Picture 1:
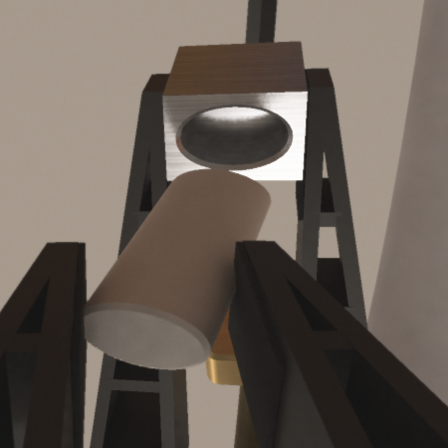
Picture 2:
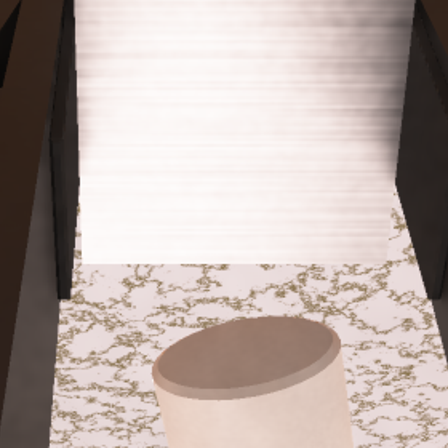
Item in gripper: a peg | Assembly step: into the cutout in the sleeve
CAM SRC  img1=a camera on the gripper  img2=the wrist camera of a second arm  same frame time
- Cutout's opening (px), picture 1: x=233, y=138
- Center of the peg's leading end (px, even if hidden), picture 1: x=220, y=193
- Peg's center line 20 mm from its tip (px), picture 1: x=190, y=246
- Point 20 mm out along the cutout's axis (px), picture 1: x=228, y=188
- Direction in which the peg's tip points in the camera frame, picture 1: [0.36, -0.49, 0.80]
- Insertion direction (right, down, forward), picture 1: [0.19, -0.55, 0.81]
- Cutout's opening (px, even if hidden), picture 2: x=227, y=203
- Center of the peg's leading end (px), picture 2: x=244, y=351
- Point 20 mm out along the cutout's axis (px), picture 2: x=221, y=370
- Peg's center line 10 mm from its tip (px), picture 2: x=258, y=425
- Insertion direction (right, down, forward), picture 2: [0.00, -0.90, -0.43]
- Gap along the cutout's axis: 13.6 mm
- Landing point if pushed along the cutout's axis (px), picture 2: x=250, y=232
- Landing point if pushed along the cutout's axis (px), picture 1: x=224, y=160

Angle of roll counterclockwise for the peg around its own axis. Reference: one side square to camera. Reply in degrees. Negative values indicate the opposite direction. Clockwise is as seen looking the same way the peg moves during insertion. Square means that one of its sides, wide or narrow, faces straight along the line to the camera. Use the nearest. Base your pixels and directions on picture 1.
22

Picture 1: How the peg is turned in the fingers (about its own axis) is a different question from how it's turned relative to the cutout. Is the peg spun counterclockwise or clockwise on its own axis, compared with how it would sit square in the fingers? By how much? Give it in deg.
0 degrees

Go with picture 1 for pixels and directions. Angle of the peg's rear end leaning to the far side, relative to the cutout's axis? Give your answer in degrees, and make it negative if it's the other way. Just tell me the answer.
-2

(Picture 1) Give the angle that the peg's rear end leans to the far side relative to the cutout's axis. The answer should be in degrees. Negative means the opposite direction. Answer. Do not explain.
-2

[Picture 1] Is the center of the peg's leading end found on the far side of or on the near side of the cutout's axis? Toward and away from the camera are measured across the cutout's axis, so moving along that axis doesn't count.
Far side

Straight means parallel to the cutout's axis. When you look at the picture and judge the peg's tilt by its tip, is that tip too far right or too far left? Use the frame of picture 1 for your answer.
The tip is too far right.

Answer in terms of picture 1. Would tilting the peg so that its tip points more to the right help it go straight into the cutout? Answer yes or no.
no

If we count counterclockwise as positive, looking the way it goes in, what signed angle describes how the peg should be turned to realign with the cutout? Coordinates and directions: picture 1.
4°
